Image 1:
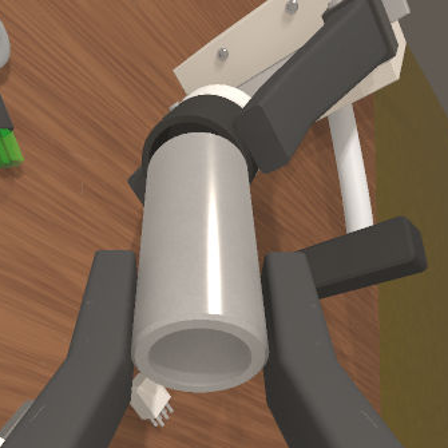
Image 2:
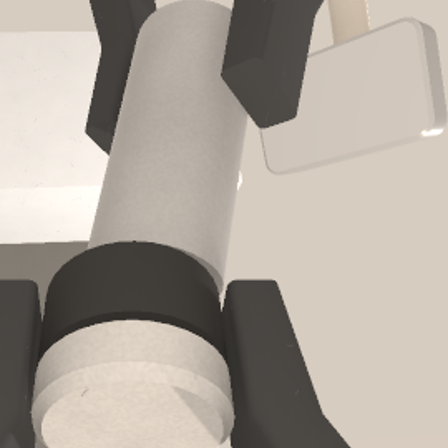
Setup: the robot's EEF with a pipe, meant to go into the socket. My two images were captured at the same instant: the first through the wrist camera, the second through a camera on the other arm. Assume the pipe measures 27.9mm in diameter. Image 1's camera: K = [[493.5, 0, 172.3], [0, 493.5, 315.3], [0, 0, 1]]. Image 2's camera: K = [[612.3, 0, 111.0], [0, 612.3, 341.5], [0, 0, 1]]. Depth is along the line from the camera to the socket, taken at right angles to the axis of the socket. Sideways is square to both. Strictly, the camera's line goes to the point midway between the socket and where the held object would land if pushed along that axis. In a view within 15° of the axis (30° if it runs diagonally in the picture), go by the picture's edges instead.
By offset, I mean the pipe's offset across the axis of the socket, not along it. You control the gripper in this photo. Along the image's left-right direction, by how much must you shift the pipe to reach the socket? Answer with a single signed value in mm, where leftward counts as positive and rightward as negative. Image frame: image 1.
+2.0 mm

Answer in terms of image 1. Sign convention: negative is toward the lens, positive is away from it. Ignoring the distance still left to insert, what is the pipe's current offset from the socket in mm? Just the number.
-3.5

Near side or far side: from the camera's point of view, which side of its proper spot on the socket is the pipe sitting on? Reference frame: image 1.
Near side

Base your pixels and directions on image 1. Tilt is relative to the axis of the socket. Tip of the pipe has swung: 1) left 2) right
1

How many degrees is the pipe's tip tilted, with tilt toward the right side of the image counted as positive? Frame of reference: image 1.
-22°
